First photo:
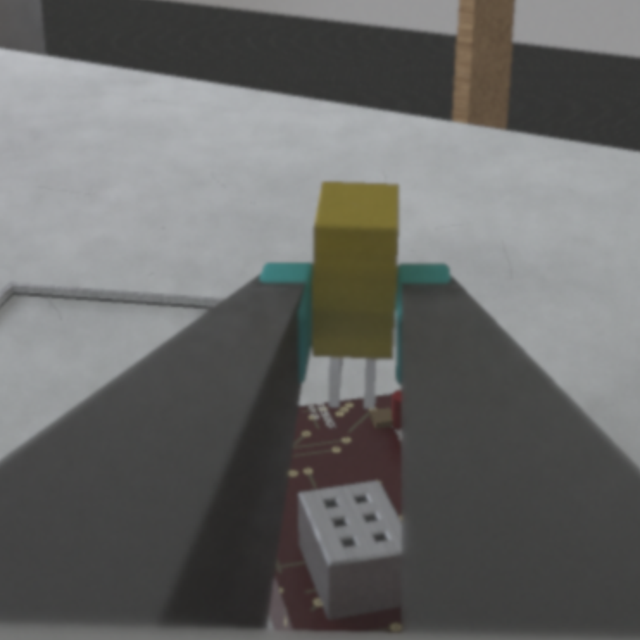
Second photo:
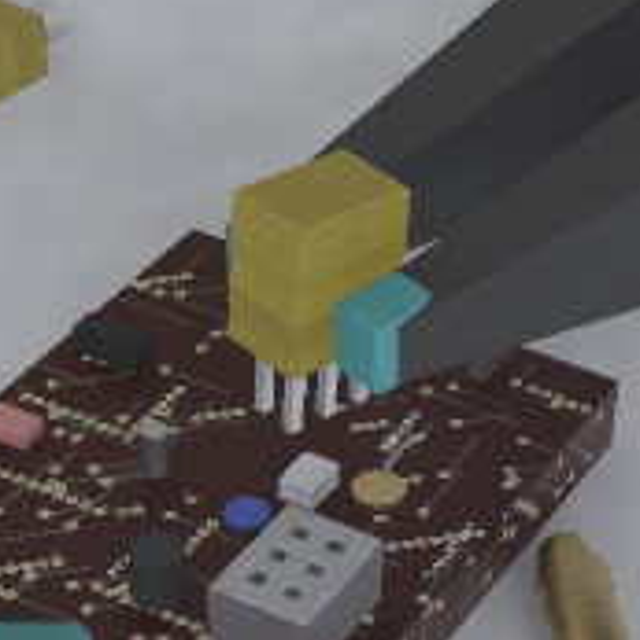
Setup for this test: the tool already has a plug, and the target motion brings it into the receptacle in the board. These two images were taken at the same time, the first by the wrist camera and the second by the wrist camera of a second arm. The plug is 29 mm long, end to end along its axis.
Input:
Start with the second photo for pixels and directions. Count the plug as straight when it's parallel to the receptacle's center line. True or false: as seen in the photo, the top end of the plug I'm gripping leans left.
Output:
False
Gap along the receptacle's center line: 24.4 mm
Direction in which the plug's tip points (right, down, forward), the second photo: [-0.10, 0.78, 0.62]
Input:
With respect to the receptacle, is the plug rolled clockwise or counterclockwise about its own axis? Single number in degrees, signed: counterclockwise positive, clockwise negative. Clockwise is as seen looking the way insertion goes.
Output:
-19
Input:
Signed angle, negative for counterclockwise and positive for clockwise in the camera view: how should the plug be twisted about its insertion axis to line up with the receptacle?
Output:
-19°
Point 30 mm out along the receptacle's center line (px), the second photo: (299, 366)
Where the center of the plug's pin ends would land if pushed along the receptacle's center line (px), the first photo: (350, 523)
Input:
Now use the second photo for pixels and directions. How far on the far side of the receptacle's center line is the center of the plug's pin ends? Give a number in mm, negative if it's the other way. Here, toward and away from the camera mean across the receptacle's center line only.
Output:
0.2
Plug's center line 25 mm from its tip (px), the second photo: (320, 220)
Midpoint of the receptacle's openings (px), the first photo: (355, 519)
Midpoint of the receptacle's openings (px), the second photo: (296, 560)
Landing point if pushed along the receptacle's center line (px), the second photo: (308, 560)
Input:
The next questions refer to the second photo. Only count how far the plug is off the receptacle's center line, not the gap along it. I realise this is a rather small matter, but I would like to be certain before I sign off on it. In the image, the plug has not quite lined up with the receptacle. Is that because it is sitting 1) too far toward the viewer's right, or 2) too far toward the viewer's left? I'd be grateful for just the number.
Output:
1
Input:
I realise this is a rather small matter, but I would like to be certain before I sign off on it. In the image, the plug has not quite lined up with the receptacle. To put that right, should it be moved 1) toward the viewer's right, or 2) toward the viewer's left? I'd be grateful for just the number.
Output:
2
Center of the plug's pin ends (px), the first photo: (353, 385)
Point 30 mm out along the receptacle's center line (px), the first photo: (359, 348)
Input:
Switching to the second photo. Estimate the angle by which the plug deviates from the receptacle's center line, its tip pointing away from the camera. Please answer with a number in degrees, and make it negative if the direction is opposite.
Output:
-2
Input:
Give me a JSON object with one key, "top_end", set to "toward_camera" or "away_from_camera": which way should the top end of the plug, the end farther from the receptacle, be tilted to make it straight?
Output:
{"top_end": "toward_camera"}
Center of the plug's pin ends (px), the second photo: (310, 403)
